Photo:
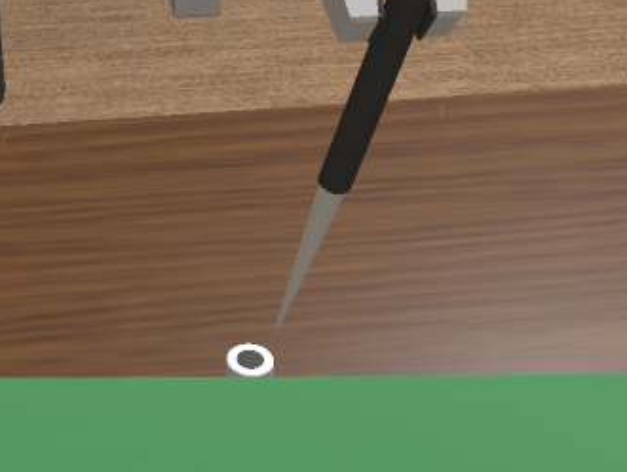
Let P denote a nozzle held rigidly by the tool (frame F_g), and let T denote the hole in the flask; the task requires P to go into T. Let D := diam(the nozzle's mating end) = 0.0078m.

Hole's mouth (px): (250, 359)
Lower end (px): (277, 326)
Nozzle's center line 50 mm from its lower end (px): (329, 196)
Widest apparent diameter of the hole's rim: 28 px
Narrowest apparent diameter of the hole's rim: 19 px
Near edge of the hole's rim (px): (248, 368)
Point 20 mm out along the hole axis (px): (255, 313)
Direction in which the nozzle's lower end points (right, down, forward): [-0.17, 0.73, 0.67]
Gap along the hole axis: 13.8 mm
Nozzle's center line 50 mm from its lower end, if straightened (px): (294, 196)
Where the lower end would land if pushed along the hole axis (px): (273, 357)

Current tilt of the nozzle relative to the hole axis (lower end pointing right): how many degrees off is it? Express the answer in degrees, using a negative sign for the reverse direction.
-11

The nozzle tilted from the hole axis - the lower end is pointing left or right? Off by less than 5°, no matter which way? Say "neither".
Left

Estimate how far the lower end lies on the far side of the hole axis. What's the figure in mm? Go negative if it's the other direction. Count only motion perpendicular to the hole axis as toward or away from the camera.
2.1

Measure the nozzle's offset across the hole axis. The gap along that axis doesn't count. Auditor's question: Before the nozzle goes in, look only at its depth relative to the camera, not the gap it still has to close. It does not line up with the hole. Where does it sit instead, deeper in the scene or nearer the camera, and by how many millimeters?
Deeper in the scene, 2.1 mm

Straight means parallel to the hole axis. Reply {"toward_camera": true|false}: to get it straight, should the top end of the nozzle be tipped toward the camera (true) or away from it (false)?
{"toward_camera": true}

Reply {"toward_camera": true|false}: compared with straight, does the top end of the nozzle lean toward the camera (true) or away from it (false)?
{"toward_camera": false}

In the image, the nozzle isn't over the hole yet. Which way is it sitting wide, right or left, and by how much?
Right, 7.3 mm

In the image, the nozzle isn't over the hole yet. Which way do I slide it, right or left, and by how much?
Left, 7.3 mm
